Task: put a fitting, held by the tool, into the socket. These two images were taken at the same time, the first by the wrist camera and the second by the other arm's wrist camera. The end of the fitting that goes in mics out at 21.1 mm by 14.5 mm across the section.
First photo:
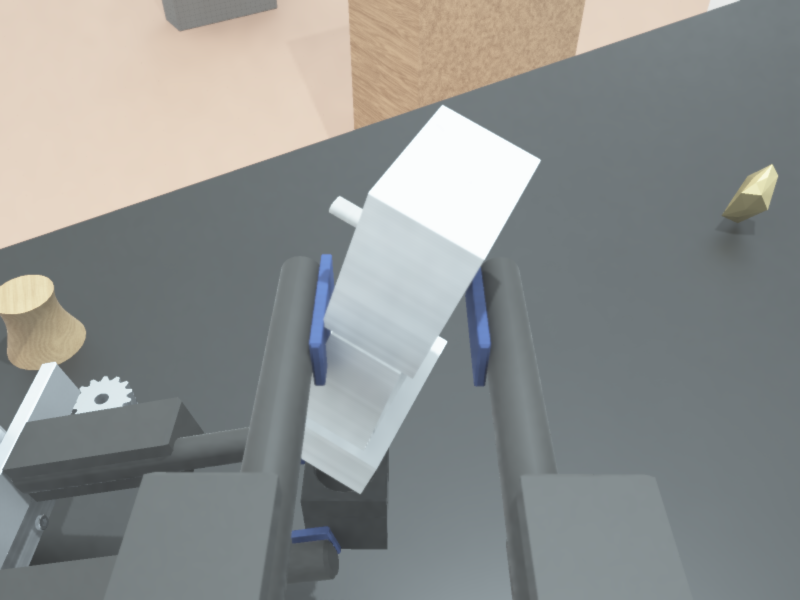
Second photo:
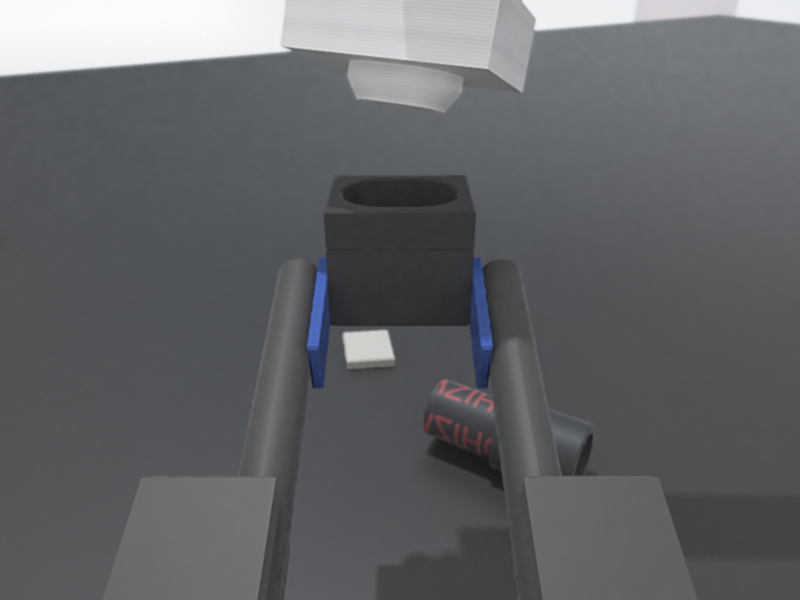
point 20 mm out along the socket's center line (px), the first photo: [342, 401]
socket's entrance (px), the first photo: [346, 452]
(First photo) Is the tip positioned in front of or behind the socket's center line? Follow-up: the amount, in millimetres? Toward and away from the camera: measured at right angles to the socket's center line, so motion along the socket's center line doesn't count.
in front, 0.1 mm
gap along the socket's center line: 15.9 mm
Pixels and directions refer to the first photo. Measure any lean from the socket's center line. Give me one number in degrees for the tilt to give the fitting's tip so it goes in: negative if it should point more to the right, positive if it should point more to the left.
-15°
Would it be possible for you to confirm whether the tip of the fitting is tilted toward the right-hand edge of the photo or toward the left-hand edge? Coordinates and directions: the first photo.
It is tilted toward the left-hand edge.
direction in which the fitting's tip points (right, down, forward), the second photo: [-0.16, 0.97, 0.20]
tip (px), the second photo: [400, 106]
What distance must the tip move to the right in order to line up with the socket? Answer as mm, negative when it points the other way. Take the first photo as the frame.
-0.4
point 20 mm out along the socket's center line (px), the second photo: [399, 83]
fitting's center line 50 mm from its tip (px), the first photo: [407, 284]
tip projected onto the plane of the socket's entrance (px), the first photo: [348, 452]
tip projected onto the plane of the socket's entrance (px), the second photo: [400, 190]
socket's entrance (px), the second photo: [399, 191]
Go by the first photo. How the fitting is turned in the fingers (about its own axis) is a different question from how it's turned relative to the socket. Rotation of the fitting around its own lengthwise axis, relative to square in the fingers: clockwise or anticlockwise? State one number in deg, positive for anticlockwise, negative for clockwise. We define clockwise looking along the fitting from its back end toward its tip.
-26
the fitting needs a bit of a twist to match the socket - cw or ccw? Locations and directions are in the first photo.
ccw
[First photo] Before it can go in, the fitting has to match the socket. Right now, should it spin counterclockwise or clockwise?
counterclockwise
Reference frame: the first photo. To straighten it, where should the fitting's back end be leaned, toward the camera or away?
It should be leaned away from the camera.
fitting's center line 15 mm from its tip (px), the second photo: [413, 19]
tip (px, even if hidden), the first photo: [345, 412]
